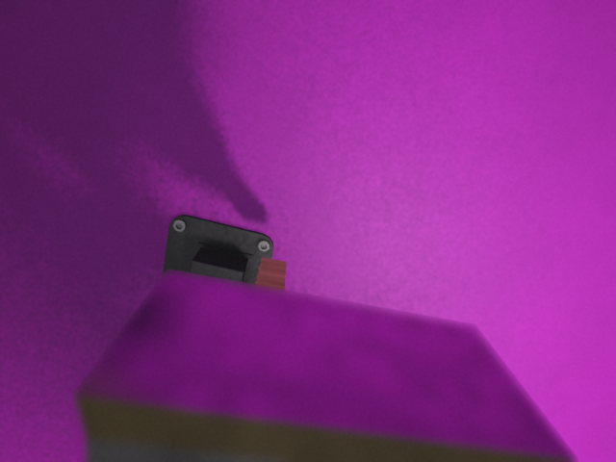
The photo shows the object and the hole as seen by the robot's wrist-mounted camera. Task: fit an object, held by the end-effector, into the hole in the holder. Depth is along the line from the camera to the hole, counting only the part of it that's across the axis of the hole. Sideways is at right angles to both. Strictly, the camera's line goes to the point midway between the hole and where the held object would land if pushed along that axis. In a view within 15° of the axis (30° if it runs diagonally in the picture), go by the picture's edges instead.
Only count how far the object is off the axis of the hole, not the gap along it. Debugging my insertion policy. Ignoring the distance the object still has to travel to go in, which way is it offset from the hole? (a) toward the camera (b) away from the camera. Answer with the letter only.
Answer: a

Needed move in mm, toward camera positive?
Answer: -24.3 mm

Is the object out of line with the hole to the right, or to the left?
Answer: right

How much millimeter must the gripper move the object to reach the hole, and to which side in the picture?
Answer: 22.7 mm to the left

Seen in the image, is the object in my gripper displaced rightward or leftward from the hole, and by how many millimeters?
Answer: Rightward, 22.7 mm
